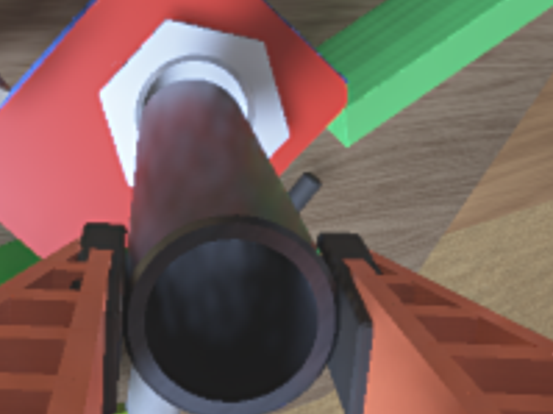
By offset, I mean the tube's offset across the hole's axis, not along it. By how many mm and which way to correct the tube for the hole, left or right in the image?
2 mm right
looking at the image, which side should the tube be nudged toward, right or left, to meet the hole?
right
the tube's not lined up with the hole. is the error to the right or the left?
to the left
